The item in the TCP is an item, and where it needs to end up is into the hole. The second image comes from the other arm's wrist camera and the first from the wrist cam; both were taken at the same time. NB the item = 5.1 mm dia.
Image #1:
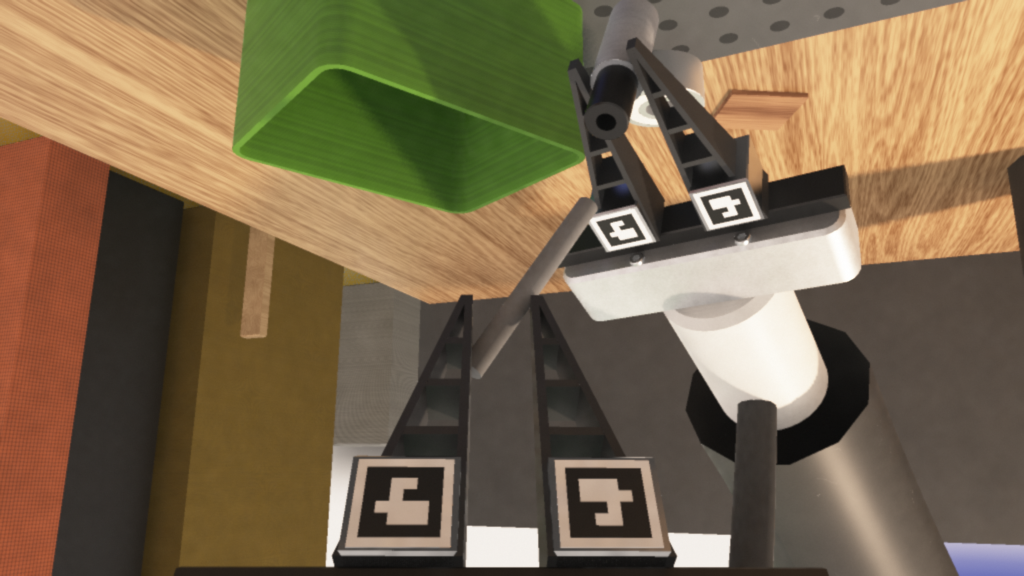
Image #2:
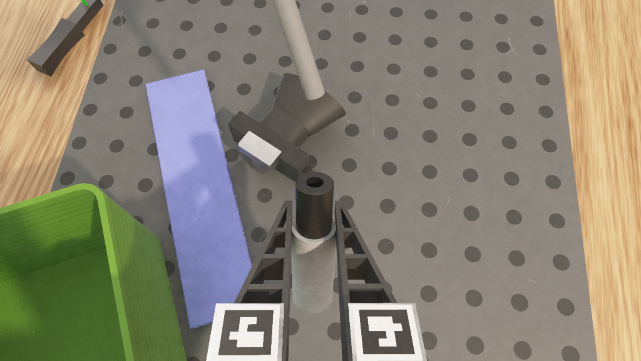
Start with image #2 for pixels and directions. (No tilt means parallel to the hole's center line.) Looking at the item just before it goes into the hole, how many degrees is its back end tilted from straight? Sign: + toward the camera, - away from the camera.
-2°
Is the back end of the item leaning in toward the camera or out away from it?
away
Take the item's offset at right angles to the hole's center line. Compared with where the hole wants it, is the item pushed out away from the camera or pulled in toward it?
Pulled in
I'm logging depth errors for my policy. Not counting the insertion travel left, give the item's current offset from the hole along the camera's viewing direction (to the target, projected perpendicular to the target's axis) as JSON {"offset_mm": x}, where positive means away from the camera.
{"offset_mm": -2}
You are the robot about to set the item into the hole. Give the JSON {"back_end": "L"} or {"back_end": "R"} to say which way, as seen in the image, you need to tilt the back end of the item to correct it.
{"back_end": "R"}
